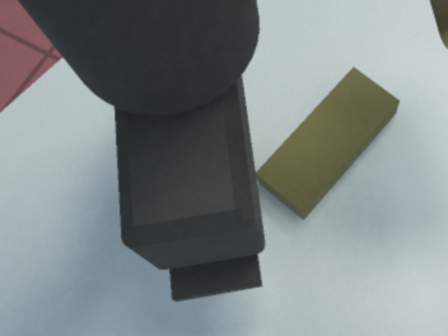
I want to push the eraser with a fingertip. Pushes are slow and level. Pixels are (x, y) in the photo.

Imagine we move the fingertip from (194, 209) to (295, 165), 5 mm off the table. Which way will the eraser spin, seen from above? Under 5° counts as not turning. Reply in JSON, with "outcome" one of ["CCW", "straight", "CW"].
{"outcome": "straight"}
